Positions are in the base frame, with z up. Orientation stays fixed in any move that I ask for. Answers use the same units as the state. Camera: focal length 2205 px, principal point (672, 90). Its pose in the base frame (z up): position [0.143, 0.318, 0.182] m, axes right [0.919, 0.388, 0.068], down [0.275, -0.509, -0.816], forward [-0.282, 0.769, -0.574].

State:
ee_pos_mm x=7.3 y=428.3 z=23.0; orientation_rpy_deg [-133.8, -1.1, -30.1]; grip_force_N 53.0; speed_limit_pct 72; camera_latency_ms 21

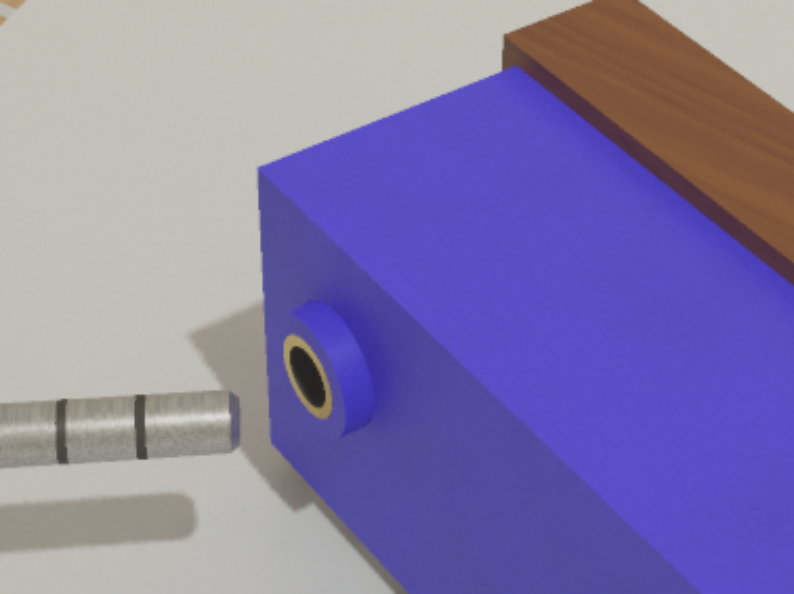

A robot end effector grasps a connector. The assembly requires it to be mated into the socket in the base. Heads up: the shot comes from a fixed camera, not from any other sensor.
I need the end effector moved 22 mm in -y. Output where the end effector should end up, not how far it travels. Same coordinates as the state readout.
x=7.3 y=406.3 z=23.0
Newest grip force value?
53.0 N
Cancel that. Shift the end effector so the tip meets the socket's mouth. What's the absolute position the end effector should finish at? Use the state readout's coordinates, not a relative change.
x=9.4 y=437.8 z=22.0
